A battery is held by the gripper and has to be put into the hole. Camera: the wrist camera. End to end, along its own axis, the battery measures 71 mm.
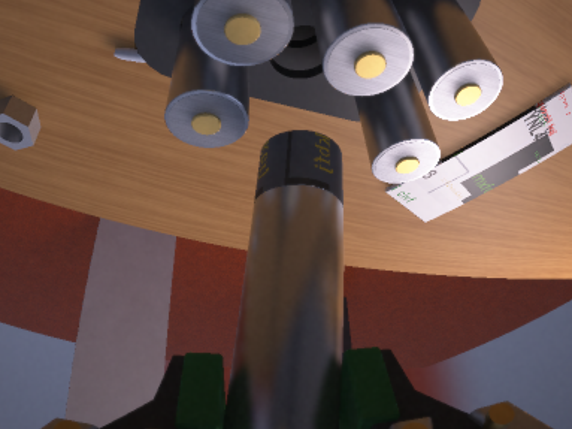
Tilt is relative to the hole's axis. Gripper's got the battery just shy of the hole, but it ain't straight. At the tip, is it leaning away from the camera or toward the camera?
Away
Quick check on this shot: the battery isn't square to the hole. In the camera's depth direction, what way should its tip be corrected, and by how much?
Toward the camera, 1.8°
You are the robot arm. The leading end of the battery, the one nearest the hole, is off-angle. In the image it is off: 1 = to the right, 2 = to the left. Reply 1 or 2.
1
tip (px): (301, 156)
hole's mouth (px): (302, 53)
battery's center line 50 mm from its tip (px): (288, 351)
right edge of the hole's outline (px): (336, 49)
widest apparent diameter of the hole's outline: 68 px
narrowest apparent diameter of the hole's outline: 53 px
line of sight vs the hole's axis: 38.9 degrees
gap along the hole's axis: 42.2 mm
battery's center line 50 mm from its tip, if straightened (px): (317, 352)
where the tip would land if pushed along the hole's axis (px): (289, 53)
